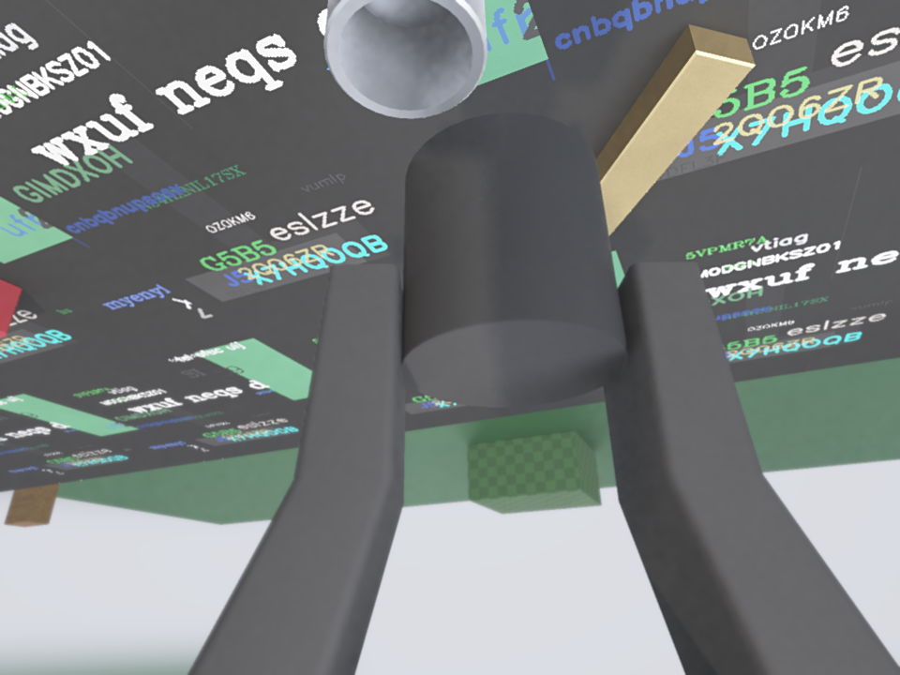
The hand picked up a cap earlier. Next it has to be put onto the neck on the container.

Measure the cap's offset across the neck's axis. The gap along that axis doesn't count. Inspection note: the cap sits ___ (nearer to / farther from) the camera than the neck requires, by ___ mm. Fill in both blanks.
Farther from, 14.6 mm

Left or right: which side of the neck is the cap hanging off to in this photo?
right

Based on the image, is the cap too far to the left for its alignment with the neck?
No
